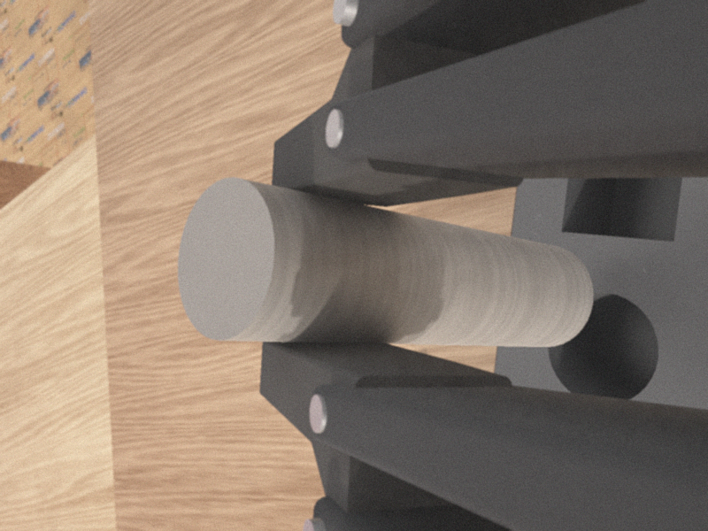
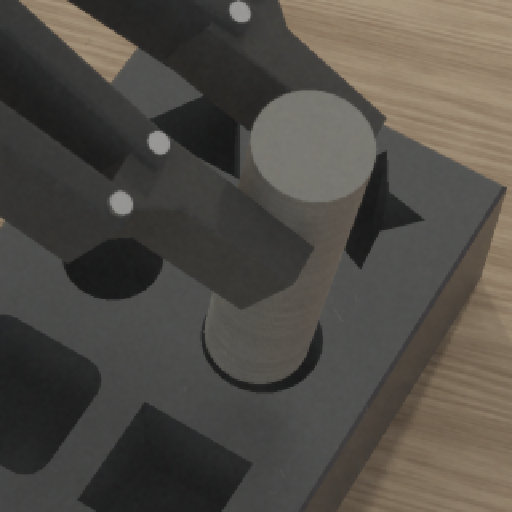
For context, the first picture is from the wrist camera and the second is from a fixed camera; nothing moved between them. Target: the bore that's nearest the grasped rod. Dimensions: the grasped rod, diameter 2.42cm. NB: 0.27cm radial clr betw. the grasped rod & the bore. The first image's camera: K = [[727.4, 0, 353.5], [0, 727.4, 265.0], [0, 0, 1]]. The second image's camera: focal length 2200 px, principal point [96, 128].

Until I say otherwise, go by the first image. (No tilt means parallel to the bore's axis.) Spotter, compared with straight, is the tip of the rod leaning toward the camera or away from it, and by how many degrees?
Toward the camera, 5°
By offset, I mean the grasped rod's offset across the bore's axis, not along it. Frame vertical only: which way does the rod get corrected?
Toward the bottom
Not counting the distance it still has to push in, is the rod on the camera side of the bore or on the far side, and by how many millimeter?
On the far side, 1.7 mm.
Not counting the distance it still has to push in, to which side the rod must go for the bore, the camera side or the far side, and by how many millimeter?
To the camera side, 1.7 mm.
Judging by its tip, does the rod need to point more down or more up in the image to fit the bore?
up
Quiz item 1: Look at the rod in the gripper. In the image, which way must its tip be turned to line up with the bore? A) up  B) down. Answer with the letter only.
A
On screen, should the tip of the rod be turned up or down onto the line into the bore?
up
